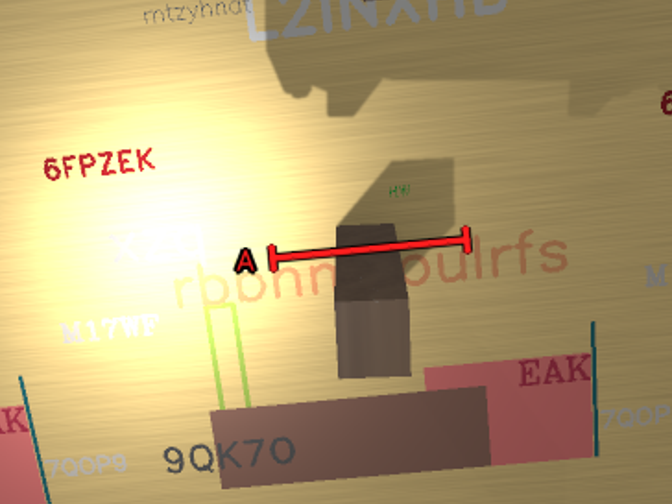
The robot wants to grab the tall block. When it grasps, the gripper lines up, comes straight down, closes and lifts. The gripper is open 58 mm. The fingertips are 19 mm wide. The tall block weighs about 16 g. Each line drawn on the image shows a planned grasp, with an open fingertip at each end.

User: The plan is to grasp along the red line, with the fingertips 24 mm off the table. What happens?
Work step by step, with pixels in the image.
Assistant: Open fingertips: (272, 258) and (466, 239)
Way in: clear.
The fingers overlap it by 43 mm from their tips.
Width at the pads: 19 mm
Once gripped, the pads press on it about 10° from head-on.
Weight: about 16 g
Center of mass: (369, 292), 8 mm horizontally from the middle of where it's gripped
The pads can hold that.
Answer: It's held firmly, and lifts cleanly.
